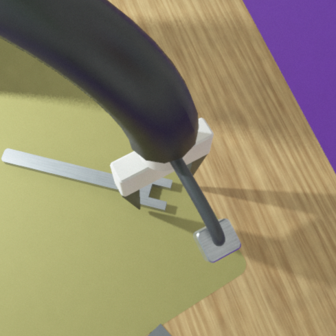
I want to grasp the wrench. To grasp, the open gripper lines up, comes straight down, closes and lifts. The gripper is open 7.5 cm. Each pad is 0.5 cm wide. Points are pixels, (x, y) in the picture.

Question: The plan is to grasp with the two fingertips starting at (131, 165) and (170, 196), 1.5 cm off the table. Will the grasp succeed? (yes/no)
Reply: no
